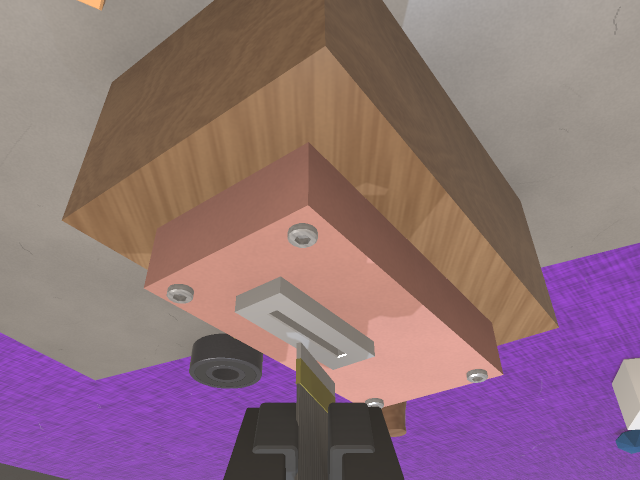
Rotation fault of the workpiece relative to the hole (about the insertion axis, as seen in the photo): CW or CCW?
CW
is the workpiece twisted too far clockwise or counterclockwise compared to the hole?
clockwise
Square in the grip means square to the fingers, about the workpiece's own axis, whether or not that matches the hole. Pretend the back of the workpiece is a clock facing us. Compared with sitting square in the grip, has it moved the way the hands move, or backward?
It has moved backward, 20°.
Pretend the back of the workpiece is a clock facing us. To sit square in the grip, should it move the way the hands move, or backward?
It should move the way the hands move, 20°.
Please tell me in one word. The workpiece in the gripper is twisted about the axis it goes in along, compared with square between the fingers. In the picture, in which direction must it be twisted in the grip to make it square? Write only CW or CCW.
CW
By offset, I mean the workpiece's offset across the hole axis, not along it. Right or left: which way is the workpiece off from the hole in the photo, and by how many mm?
Right, 1.8 mm
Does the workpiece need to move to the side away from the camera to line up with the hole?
No
